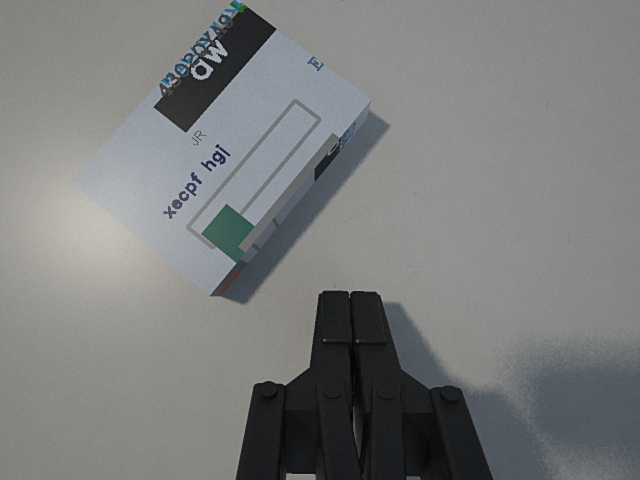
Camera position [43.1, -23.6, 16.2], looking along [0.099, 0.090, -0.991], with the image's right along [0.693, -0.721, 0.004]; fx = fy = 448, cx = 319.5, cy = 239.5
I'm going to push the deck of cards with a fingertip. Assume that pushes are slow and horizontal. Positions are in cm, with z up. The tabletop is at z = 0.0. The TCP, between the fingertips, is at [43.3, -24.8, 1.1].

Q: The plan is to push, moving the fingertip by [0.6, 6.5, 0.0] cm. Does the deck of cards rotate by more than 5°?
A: Yes.

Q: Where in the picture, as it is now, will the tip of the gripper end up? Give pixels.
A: [224, 177]

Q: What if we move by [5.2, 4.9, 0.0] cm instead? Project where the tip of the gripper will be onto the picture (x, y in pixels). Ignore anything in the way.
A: [348, 119]

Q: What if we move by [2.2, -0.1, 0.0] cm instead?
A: [396, 277]

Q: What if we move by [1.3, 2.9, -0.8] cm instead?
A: [313, 237]

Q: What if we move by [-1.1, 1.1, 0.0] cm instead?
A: [300, 324]

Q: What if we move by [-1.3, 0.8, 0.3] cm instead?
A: [303, 334]
